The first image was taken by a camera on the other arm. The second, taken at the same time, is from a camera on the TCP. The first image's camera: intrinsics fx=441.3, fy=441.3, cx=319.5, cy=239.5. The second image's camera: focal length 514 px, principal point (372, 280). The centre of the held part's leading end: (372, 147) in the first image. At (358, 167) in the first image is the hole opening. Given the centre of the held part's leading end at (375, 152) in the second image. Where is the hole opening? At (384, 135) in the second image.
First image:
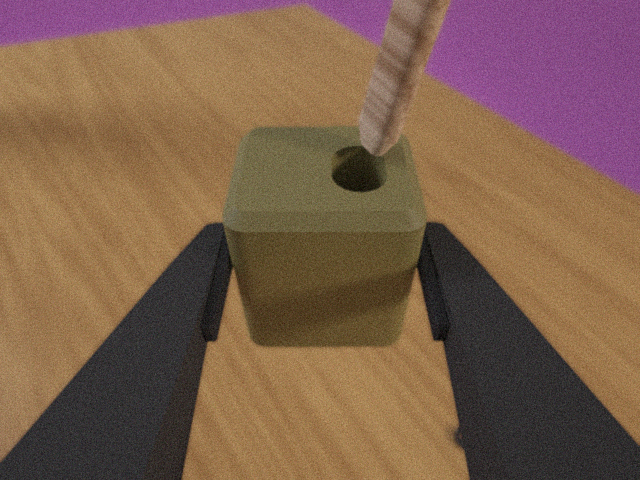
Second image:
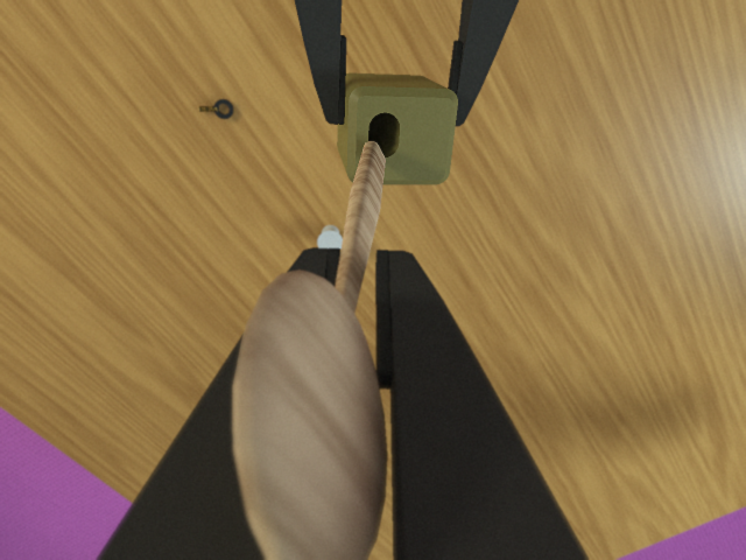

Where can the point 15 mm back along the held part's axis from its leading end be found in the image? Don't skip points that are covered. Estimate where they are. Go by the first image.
(397, 71)
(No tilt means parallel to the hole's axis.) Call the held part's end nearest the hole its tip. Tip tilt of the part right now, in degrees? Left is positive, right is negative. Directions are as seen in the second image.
-12°
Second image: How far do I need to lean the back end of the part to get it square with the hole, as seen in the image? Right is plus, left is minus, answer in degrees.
12°
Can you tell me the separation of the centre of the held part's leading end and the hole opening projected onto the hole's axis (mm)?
1.1
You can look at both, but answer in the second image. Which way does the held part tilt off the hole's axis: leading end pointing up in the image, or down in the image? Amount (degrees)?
1 degree down
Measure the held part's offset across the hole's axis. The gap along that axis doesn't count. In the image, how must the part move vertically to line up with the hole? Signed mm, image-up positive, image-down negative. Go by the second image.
+4.7 mm
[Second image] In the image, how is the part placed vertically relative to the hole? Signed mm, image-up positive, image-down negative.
-4.7 mm
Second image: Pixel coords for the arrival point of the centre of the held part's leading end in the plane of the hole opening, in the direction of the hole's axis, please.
(374, 151)
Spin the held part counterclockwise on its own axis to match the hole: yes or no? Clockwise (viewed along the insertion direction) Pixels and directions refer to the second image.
No
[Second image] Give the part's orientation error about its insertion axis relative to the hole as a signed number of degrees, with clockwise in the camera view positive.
-31°
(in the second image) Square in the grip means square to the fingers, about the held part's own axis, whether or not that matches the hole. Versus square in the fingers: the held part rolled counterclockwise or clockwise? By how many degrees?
31 degrees counterclockwise
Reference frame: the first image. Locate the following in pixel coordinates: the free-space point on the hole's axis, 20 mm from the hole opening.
(365, 59)
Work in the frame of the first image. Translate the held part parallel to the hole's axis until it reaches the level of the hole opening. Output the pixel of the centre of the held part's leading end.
(371, 152)
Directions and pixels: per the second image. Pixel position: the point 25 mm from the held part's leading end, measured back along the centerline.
(370, 173)
